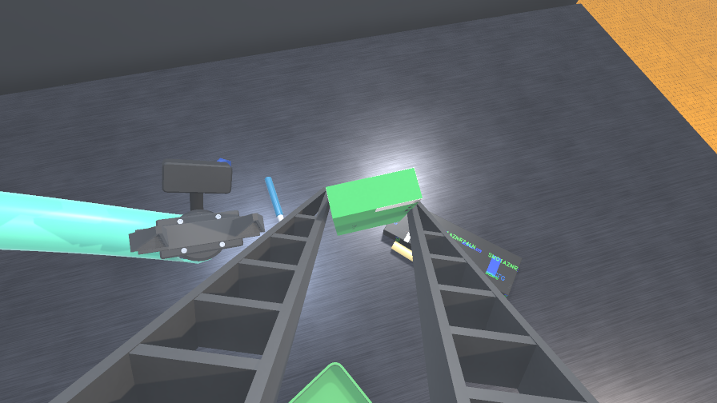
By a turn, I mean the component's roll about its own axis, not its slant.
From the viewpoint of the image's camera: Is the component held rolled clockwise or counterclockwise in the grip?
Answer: Counterclockwise
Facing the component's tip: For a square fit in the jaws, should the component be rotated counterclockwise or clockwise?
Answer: Counterclockwise
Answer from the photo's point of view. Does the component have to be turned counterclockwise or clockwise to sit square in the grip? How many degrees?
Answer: Clockwise, 20.6°
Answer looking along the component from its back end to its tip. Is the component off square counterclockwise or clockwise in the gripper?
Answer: Counterclockwise
